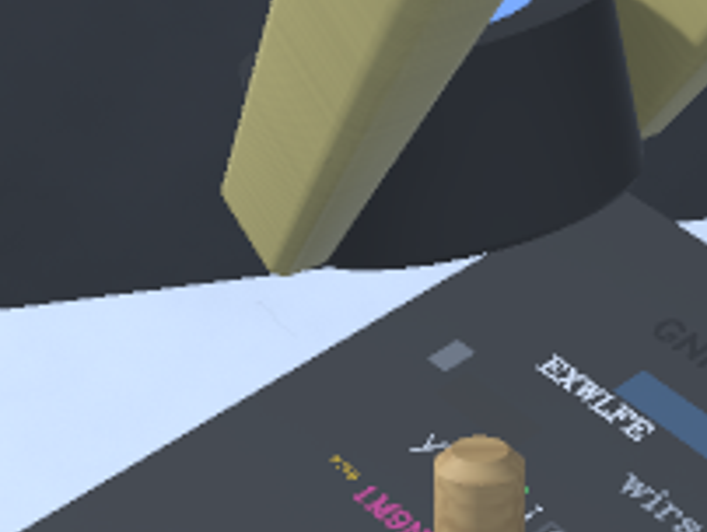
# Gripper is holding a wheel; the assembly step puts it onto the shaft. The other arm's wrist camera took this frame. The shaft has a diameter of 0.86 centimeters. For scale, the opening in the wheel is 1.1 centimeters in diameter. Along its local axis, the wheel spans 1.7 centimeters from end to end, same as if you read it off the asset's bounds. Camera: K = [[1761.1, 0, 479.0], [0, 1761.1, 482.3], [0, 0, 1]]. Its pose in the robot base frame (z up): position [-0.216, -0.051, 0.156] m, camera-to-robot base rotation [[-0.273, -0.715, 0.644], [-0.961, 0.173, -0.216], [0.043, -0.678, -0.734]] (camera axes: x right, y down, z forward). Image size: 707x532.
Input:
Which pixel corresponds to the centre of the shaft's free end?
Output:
x=479, y=449
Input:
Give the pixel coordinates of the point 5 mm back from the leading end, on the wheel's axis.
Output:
x=454, y=152
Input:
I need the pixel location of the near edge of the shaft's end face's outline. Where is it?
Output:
x=479, y=462
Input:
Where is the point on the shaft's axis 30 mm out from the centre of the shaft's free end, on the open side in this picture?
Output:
x=480, y=133
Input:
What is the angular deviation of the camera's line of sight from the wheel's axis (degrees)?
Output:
74°
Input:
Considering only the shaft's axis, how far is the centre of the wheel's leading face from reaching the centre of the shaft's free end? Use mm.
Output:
20.9 mm
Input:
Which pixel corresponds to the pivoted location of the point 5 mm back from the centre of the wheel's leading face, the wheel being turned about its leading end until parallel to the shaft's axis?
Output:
x=467, y=151
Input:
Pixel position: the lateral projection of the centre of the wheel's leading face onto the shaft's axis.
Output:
x=480, y=235
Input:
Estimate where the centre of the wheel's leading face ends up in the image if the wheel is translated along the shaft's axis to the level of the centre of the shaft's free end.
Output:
x=467, y=411
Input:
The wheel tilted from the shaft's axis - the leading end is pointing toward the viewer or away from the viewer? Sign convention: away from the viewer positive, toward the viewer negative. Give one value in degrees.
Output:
-2
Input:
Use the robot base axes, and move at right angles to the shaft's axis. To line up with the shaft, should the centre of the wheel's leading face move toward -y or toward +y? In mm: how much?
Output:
+y, 1.1 mm
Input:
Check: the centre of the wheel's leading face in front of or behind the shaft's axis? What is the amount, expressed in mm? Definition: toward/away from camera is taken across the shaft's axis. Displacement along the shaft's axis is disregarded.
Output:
Behind, 8.2 mm
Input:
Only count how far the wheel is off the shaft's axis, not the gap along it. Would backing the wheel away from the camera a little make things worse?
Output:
Yes
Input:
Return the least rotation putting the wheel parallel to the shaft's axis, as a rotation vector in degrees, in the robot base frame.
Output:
[11, -6, -4]
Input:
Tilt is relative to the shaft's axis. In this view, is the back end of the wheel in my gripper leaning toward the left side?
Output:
Yes
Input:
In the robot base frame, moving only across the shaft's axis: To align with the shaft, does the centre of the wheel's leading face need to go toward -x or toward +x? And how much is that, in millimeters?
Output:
-x, 7.7 mm
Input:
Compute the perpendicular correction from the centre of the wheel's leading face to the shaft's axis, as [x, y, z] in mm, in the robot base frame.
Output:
[-7.7, 1.1, 2.8]
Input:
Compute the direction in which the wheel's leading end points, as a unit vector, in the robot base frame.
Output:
[-0.42, -0.15, -0.89]
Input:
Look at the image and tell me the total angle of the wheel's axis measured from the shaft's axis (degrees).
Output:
13°
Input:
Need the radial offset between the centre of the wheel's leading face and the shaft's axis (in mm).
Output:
8.3 mm
